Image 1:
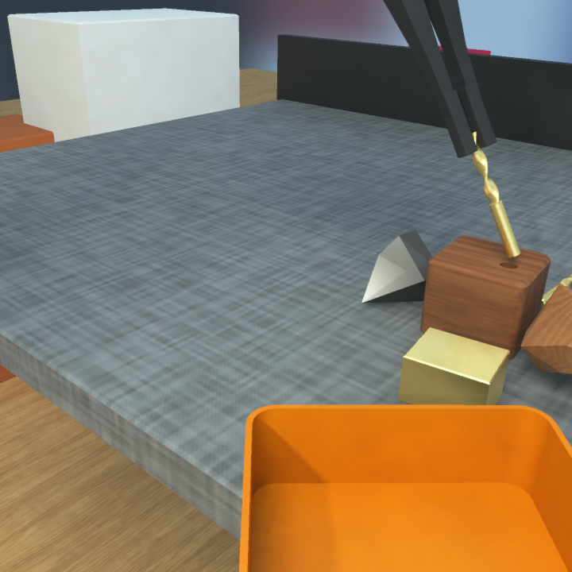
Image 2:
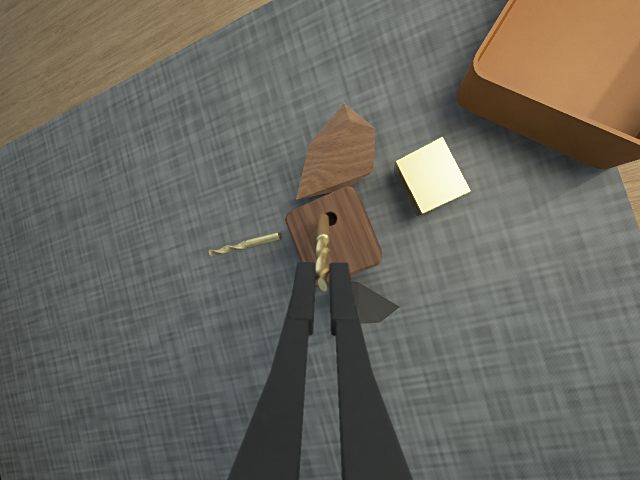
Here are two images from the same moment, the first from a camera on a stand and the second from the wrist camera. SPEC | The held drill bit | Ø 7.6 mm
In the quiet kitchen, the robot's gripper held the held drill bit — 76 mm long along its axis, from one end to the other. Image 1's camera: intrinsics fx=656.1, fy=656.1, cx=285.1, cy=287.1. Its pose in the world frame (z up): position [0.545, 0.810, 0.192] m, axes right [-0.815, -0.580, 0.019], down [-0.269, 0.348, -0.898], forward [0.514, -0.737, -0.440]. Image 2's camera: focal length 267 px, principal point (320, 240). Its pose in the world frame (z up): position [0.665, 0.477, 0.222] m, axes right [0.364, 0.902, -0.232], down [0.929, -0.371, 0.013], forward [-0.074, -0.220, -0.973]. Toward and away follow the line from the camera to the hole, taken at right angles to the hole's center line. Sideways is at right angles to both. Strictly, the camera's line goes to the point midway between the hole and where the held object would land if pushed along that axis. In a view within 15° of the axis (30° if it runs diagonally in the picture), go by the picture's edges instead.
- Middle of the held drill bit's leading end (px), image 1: (514, 256)
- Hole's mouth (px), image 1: (508, 264)
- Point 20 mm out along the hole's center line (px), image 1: (514, 232)
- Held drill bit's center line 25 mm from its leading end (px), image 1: (500, 216)
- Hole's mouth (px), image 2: (329, 218)
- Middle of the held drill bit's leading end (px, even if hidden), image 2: (323, 218)
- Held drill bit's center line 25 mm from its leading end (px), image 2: (323, 234)
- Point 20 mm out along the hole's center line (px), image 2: (323, 216)
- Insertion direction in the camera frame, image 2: [0.23, -0.01, 0.97]
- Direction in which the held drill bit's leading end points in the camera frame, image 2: [0.01, -0.46, 0.89]
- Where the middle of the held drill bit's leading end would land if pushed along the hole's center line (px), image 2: (324, 218)
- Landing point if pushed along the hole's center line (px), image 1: (513, 263)

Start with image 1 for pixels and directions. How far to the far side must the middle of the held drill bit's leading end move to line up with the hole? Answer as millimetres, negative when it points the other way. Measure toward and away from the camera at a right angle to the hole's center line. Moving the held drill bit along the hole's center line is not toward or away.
-3

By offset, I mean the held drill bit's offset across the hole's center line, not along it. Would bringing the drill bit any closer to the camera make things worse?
No

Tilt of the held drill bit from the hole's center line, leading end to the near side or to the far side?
Near side

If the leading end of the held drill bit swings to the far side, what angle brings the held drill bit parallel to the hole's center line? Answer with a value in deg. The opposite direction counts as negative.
7

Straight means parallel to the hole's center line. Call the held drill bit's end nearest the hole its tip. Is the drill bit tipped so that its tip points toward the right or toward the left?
Its tip points toward the right.

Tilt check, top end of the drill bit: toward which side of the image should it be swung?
Right

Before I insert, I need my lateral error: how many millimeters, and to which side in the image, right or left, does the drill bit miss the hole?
2 mm, right
